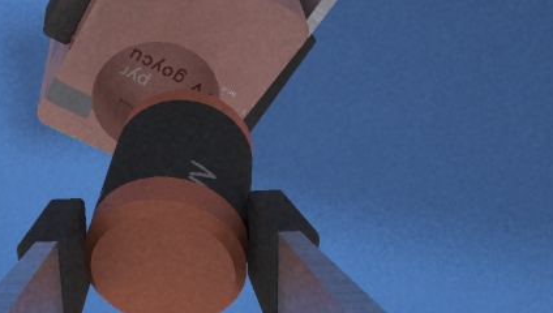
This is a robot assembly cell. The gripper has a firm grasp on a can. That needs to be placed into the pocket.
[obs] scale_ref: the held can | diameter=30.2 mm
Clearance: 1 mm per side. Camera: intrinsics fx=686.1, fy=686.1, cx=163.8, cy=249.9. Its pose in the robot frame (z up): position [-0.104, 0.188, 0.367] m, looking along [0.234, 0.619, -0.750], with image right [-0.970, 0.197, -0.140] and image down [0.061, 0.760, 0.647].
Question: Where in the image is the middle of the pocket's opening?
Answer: [156, 100]
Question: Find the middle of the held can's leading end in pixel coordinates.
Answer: [186, 146]
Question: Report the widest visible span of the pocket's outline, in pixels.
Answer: 128 px
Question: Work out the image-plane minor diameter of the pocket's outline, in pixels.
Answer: 110 px
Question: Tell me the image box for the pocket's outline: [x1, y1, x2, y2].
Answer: [92, 42, 219, 152]
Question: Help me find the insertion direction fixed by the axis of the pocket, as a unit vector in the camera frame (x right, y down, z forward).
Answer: [-0.03, -0.70, 0.71]
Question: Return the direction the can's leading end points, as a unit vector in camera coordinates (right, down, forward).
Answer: [0.12, -0.64, 0.76]
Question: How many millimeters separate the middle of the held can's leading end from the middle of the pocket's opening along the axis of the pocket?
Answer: 21.5 mm
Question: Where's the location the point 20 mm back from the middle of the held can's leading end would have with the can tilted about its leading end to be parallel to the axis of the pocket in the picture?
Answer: [191, 203]
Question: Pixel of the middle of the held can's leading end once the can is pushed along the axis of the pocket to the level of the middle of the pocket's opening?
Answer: [182, 95]
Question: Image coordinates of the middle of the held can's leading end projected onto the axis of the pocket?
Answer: [157, 152]
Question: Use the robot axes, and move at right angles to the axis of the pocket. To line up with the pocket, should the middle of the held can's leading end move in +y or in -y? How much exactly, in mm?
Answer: +y, 0.2 mm
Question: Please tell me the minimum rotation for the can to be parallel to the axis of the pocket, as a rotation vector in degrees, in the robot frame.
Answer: [-6, -7, 0]
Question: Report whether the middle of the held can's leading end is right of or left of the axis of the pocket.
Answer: Right
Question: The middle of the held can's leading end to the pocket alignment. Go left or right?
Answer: Left
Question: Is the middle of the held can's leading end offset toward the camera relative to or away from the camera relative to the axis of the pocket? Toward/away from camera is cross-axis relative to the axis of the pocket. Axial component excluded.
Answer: Toward
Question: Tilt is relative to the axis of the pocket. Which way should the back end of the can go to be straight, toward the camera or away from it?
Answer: Away from the camera, by 5°.
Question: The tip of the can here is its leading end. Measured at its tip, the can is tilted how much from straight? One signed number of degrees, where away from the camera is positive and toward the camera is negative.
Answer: +5°
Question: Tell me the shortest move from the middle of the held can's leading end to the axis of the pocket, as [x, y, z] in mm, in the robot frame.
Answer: [6.7, 0.2, 1.0]
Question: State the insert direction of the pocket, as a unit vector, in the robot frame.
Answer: [0.15, -0.10, -0.98]
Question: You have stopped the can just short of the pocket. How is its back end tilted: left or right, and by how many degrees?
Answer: Left, 8°
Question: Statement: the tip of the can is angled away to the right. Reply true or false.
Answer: true
